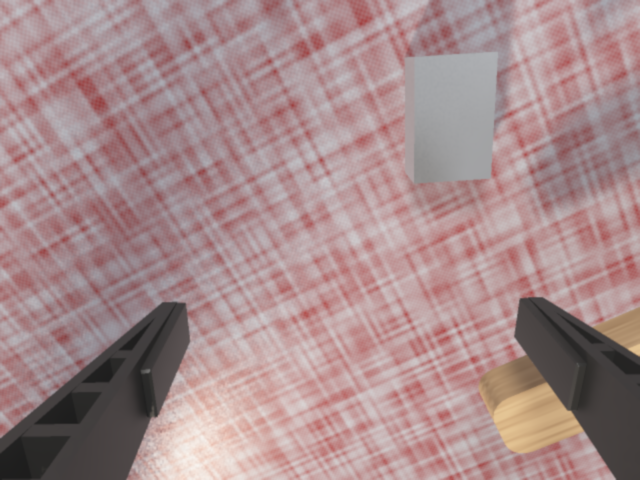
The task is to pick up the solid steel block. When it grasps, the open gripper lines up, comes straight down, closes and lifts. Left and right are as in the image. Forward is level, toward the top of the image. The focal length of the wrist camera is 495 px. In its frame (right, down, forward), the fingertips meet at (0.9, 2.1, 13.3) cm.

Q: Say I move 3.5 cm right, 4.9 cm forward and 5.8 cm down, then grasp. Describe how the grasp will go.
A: It's held firmly, and lifts cleanly.

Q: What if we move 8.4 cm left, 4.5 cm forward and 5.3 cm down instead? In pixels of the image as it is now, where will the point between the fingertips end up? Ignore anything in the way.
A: (94, 123)

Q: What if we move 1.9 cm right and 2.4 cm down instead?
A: (406, 280)

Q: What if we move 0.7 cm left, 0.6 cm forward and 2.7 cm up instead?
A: (331, 357)

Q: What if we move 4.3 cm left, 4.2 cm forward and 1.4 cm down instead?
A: (191, 153)

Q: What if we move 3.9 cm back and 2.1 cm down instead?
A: (345, 389)

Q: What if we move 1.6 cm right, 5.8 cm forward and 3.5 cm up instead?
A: (474, 107)

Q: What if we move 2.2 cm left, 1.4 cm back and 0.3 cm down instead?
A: (273, 358)

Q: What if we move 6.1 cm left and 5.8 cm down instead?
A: (179, 244)
